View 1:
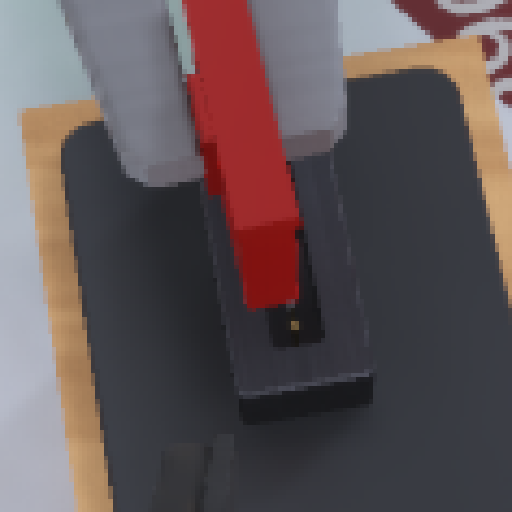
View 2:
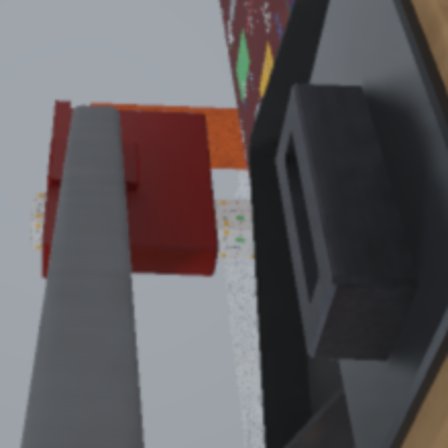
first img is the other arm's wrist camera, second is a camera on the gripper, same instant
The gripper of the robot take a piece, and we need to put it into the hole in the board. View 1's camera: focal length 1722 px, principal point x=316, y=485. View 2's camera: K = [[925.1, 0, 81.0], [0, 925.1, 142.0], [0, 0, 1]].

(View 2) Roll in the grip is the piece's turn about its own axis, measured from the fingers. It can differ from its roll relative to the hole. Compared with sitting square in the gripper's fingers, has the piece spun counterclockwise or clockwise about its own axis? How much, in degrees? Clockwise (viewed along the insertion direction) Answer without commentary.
0.0 deg
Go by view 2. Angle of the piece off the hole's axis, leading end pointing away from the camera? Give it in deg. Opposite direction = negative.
0.0
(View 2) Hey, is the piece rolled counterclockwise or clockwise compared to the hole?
counterclockwise
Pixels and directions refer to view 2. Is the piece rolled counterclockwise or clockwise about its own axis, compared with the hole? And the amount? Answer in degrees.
2.4 deg counterclockwise
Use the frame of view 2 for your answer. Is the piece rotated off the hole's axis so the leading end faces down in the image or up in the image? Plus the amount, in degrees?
0.0 deg
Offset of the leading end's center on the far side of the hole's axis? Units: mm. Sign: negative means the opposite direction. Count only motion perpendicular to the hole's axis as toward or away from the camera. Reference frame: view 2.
-1.7
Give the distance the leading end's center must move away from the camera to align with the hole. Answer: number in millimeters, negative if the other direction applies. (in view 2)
1.7
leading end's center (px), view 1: x=248, y=199
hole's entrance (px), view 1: x=279, y=241
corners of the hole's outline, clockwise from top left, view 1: x=234, y=145, x=285, y=137, x=326, y=341, x=273, y=350
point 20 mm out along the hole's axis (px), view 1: x=272, y=144
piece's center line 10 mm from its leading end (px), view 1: x=243, y=148
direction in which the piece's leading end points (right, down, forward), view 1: [0.01, 0.31, 0.95]
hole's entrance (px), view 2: x=300, y=211
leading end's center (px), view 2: x=209, y=189
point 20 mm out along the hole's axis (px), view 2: x=131, y=204
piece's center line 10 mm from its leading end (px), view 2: x=124, y=186
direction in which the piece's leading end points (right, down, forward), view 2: [1.00, 0.04, -0.01]
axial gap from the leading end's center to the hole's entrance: 11.0 mm
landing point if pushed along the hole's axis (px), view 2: x=303, y=193
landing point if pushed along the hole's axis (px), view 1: x=253, y=249
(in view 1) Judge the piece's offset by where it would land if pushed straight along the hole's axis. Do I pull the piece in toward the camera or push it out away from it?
Push it out away from the camera, 0.6 mm.
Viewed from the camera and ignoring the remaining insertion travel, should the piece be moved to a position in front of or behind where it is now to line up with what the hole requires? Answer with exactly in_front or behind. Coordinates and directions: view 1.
behind
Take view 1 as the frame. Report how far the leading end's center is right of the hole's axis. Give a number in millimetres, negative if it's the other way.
-2.7
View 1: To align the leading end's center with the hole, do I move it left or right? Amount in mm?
2.7 mm right
